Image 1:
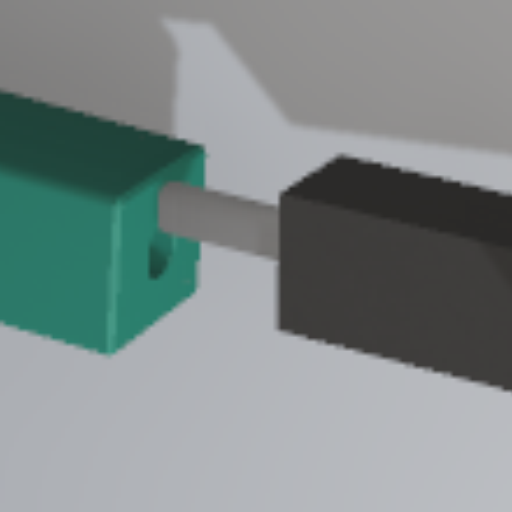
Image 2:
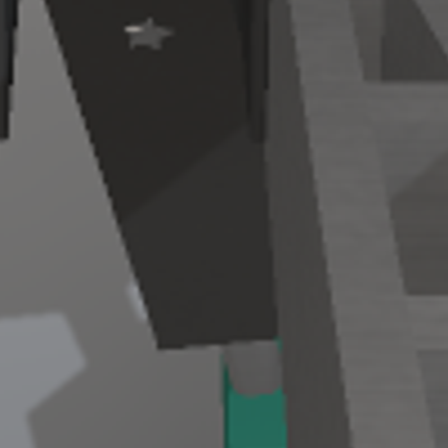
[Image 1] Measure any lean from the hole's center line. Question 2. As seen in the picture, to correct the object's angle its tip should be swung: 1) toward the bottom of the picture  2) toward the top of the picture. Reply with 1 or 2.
2
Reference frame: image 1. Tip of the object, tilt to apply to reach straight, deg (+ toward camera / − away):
4.5°
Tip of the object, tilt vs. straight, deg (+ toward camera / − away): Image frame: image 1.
-4.5°
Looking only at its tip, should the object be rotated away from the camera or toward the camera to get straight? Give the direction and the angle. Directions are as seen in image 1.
Toward the camera, 4.5°
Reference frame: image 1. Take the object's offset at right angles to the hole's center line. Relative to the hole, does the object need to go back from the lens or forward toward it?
Back from the lens, 2 mm.
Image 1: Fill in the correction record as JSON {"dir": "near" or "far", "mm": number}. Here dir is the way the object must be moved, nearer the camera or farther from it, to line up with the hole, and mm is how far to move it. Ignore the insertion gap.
{"dir": "far", "mm": 2}
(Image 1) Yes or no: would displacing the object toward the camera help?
No
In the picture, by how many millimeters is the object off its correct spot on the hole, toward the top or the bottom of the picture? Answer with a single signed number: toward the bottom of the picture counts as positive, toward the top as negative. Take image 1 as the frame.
-3 mm
